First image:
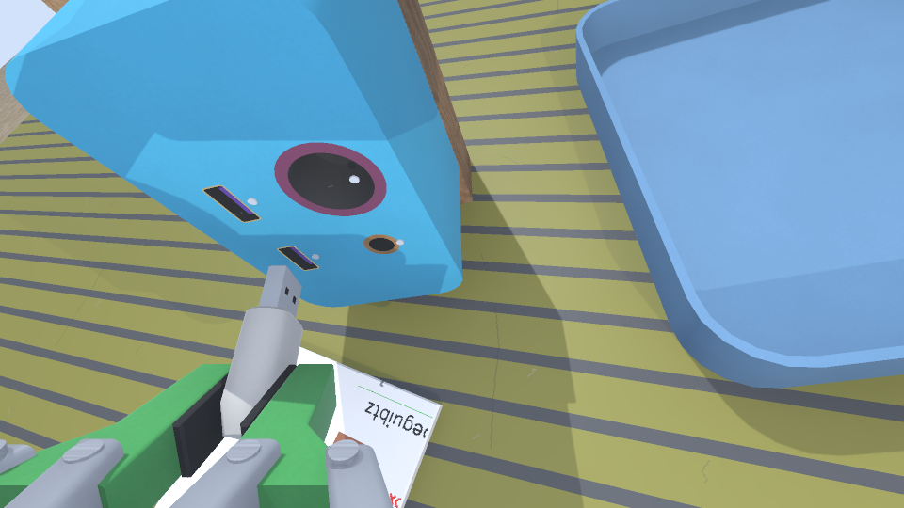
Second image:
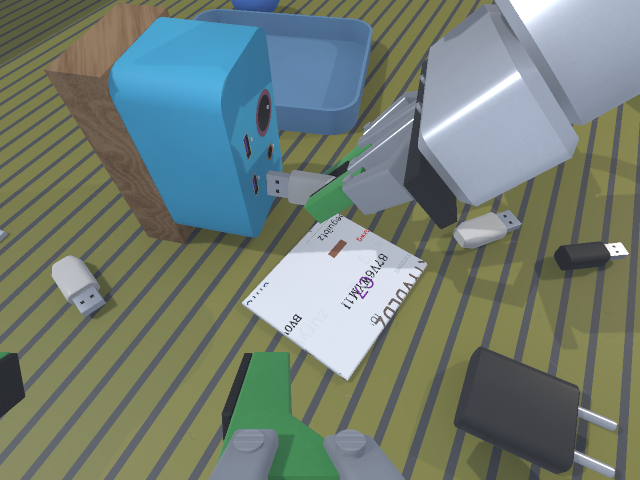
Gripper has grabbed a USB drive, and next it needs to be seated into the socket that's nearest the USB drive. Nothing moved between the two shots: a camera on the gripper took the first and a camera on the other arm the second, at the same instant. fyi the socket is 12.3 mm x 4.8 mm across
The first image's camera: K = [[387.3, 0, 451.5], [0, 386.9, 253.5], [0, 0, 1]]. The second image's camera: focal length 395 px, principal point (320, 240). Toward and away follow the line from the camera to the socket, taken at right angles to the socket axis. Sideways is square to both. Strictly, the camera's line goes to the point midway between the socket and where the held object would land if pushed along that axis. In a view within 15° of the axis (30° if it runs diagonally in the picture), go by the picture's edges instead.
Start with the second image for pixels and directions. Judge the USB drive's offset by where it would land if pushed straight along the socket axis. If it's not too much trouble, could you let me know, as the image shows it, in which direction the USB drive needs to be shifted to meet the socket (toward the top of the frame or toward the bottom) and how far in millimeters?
Toward the bottom of the frame, 2.1 mm

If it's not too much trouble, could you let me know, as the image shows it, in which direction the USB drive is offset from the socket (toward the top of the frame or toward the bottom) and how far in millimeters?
Toward the top of the frame, 2.1 mm

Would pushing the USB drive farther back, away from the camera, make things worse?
No

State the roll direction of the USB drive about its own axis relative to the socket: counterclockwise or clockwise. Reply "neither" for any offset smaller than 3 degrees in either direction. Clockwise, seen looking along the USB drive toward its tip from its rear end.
Clockwise

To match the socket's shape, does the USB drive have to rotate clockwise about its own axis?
No
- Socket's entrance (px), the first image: (299, 258)
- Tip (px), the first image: (286, 276)
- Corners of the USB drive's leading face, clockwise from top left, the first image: (268, 265), (286, 264), (302, 286), (286, 286)
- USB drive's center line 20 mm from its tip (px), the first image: (269, 350)
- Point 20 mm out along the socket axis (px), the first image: (284, 326)
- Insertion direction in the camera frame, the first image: [-0.02, -0.85, 0.52]
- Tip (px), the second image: (267, 182)
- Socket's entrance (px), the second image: (255, 184)
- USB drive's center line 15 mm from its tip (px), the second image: (296, 187)
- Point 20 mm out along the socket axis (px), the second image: (292, 190)
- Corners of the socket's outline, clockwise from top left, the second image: (255, 172), (258, 189), (255, 196), (252, 179)
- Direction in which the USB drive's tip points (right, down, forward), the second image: [-0.97, -0.18, 0.14]
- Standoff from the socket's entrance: 7.2 mm
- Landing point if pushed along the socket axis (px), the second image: (254, 180)
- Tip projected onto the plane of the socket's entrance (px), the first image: (291, 253)
